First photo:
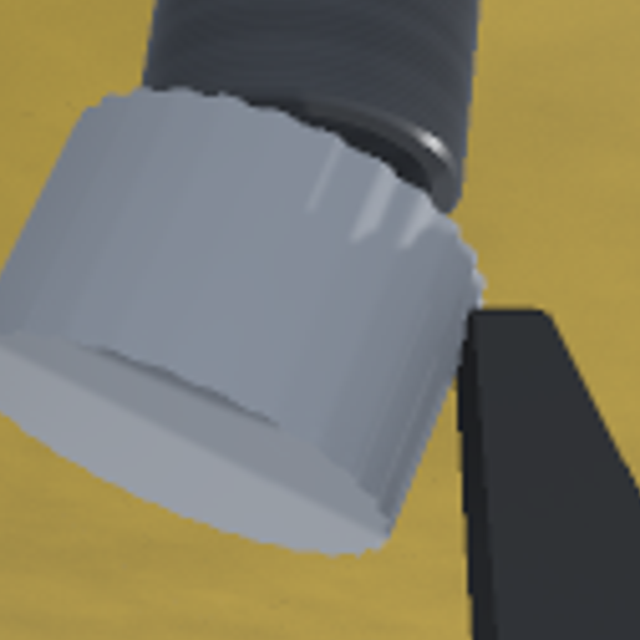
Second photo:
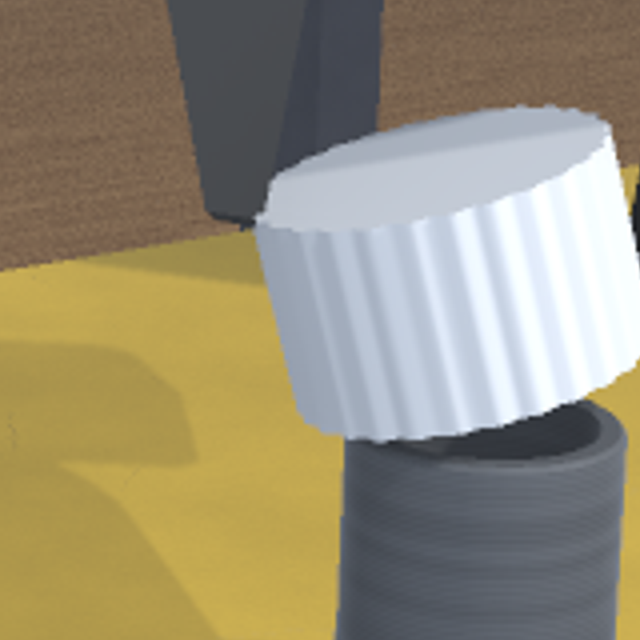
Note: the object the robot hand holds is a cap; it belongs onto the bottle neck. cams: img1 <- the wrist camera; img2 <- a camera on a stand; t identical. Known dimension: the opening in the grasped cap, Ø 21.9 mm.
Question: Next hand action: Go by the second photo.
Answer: Swing the cap's back end 15° right, pivoting on its leading end. Move the cap 1 mm right and 1 mm toward the camera. Then guide it straight on.

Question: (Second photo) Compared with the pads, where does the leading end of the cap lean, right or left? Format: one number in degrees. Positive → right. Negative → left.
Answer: 24
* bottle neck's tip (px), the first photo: (294, 182)
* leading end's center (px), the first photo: (274, 225)
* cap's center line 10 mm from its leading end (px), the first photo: (211, 365)
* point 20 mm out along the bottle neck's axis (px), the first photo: (255, 483)
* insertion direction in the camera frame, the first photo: [0.13, -0.95, 0.29]
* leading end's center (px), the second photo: (475, 367)
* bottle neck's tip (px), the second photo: (486, 421)
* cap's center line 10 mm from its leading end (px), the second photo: (446, 242)
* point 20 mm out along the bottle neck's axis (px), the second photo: (499, 161)
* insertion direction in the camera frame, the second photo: [-0.04, 0.98, 0.19]
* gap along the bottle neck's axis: 4 mm
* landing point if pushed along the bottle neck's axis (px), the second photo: (472, 415)
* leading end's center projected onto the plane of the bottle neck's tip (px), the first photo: (281, 171)

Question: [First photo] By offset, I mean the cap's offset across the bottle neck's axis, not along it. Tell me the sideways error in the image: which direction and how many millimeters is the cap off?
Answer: Left, 1 mm
